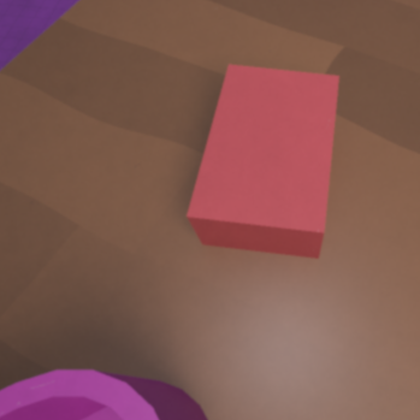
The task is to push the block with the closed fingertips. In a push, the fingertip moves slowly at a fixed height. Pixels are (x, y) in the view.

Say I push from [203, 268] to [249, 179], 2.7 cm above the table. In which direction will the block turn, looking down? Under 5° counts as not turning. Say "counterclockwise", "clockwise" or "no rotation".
no rotation

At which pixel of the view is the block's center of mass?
[272, 158]
